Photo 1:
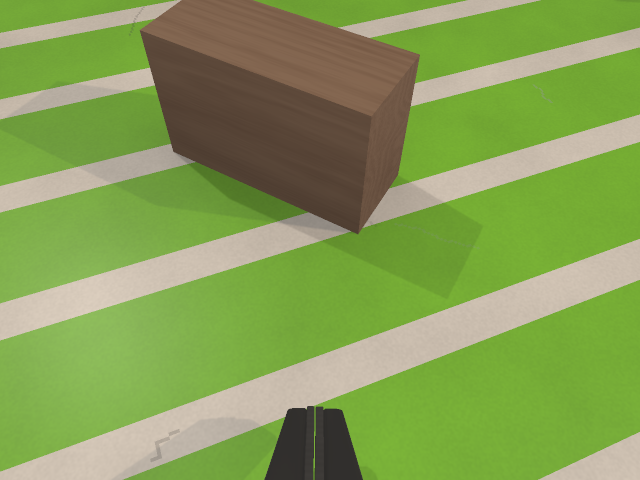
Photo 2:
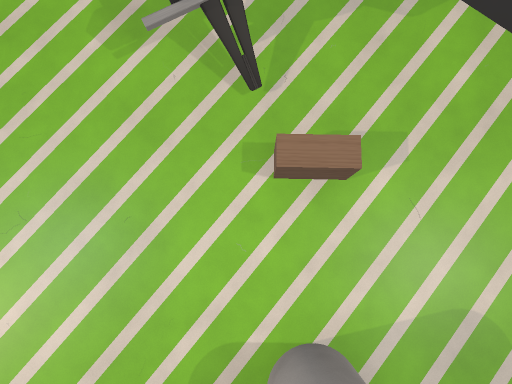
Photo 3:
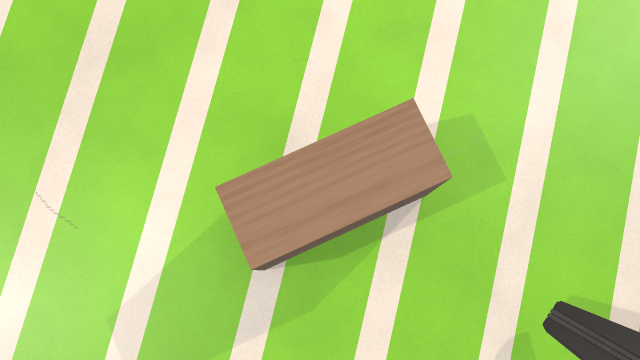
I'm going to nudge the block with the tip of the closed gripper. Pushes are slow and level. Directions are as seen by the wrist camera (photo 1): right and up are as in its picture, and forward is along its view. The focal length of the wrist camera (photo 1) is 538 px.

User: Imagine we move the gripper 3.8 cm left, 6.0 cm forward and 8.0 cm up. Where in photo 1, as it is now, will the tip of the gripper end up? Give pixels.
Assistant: [188, 84]

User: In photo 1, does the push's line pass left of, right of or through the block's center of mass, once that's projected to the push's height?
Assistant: Left of it

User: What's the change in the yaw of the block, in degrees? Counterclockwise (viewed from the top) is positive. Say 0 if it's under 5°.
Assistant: -24
